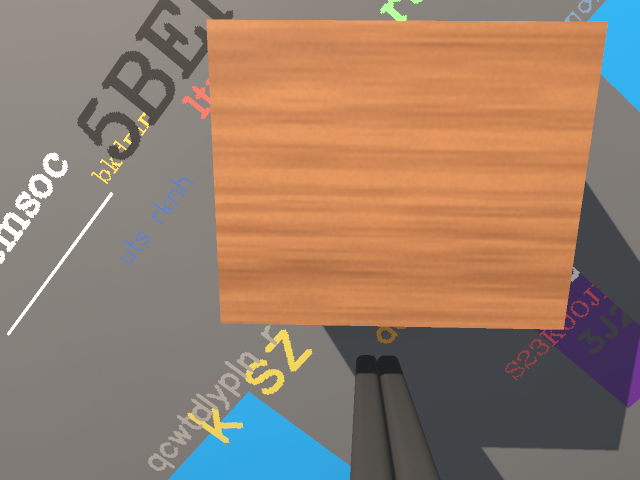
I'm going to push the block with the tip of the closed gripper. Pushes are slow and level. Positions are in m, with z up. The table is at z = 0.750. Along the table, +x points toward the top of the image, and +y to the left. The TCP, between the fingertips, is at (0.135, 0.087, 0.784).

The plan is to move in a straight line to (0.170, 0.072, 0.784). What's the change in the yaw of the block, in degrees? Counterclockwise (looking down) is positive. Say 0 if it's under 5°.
16

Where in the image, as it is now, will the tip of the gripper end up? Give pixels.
(446, 241)

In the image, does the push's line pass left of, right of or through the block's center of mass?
Right of it

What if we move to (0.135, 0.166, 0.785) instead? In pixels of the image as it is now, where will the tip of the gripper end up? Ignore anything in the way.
(49, 378)
